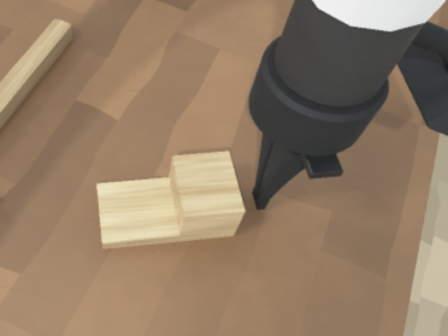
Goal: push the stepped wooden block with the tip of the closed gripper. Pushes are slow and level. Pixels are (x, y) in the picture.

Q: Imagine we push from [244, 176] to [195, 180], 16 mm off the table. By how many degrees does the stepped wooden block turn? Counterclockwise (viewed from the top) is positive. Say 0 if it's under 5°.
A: 13
